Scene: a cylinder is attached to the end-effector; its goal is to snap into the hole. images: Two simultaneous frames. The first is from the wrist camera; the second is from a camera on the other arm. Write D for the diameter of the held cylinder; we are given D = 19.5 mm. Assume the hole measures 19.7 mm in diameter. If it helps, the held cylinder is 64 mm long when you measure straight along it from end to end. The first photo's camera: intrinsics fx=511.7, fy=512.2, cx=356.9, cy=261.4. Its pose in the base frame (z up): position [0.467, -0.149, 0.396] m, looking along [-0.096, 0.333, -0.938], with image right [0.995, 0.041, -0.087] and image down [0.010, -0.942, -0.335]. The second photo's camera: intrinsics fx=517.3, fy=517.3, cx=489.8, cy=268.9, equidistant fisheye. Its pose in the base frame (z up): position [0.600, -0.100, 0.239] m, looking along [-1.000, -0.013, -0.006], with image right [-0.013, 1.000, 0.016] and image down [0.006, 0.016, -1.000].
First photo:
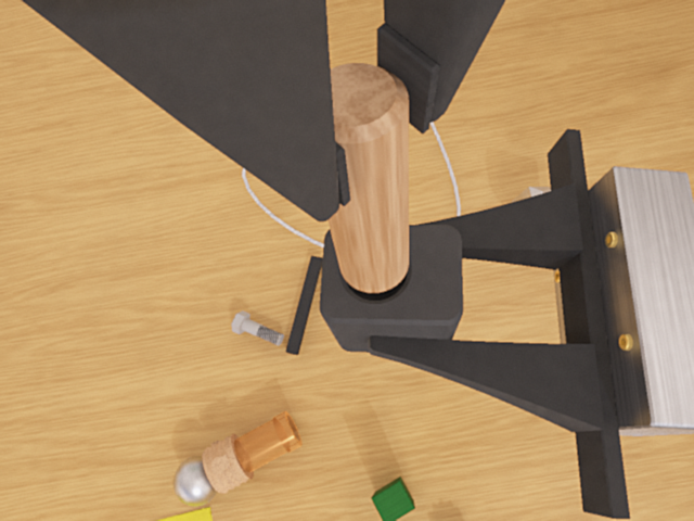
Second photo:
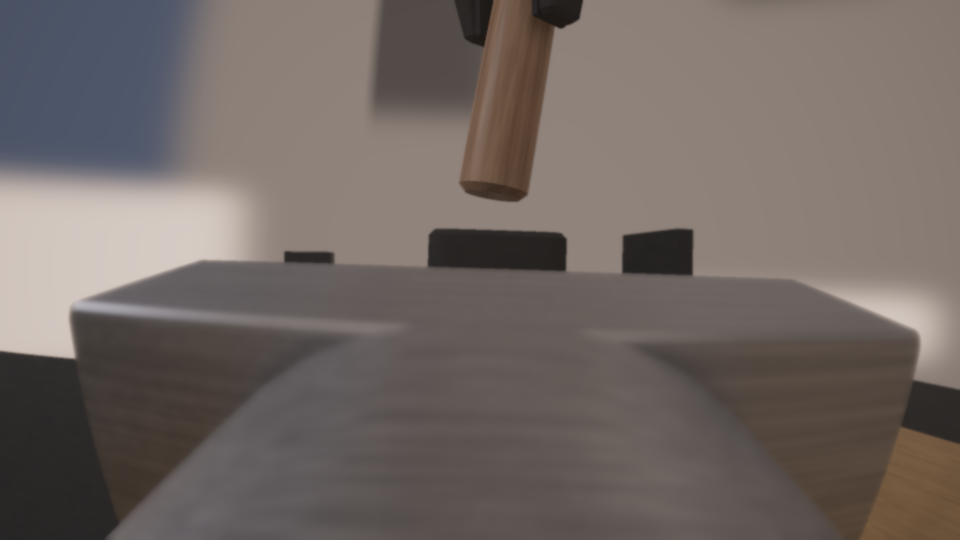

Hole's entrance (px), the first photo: (375, 268)
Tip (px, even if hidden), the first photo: (374, 264)
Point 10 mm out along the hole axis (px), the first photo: (373, 256)
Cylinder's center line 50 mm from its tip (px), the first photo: (359, 146)
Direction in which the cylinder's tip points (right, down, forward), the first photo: [0.09, 0.48, 0.88]
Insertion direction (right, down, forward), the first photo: [0.09, 0.35, 0.93]
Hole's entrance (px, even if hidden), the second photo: (500, 236)
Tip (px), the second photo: (492, 196)
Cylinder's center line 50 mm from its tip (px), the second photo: (520, 33)
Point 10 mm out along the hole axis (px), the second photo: (501, 200)
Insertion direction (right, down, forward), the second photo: [-0.03, 1.00, 0.01]
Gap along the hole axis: 11.1 mm
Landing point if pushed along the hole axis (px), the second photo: (490, 236)
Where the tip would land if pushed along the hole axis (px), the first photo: (376, 277)

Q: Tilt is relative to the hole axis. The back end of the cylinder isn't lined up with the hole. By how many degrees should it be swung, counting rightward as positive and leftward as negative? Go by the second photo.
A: -7.8°

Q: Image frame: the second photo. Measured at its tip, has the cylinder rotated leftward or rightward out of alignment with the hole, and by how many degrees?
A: Leftward, 7.8°

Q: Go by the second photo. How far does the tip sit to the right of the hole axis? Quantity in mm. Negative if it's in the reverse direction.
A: -2.7

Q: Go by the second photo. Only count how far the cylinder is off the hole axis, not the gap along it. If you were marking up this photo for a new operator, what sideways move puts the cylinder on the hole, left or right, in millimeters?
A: Right, 2.7 mm

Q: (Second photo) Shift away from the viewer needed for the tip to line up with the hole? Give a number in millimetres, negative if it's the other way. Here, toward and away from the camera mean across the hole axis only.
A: 0.5

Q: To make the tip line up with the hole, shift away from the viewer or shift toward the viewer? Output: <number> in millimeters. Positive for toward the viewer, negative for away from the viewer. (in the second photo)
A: -0.5

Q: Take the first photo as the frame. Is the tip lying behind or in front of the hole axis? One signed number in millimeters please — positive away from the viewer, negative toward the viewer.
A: -2.8
